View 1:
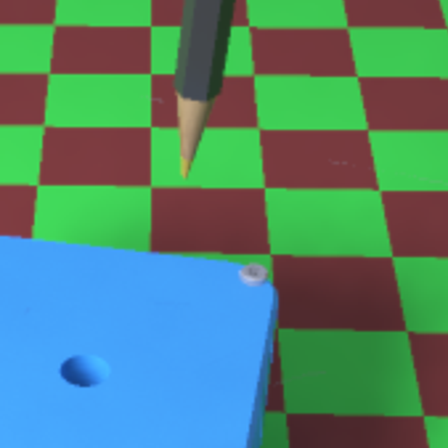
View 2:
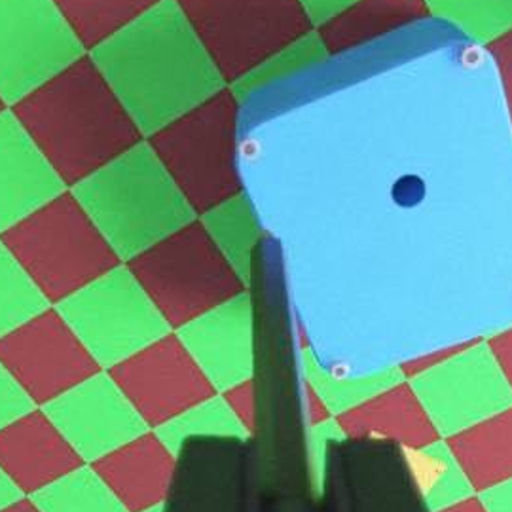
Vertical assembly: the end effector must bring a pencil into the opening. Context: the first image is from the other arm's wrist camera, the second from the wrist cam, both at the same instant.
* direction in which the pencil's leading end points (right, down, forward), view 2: [0.02, -0.45, 0.89]

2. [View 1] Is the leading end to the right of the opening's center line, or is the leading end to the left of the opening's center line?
right

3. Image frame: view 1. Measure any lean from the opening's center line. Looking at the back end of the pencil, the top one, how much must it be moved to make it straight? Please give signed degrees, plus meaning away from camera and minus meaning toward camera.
+2°

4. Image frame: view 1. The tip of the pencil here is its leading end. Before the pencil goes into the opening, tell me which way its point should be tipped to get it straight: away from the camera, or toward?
Toward
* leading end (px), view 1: (184, 177)

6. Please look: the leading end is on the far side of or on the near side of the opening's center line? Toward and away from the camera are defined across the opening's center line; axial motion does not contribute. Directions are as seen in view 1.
far side

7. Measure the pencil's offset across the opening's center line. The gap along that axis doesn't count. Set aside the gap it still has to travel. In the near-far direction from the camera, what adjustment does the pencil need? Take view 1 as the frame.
Move it nearer the camera.
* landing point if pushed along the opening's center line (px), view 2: (265, 201)
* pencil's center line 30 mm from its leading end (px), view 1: (205, 33)
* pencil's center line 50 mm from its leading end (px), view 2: (272, 302)
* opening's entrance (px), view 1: (84, 370)
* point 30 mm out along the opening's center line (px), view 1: (86, 234)

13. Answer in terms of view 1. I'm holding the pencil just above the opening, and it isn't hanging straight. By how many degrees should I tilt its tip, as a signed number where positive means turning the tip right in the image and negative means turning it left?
4°

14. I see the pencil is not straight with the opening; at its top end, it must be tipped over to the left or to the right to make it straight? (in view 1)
It must be tipped to the left.
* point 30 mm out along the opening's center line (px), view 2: (428, 232)
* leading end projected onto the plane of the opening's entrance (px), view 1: (179, 265)
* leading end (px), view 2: (266, 229)
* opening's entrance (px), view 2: (408, 191)
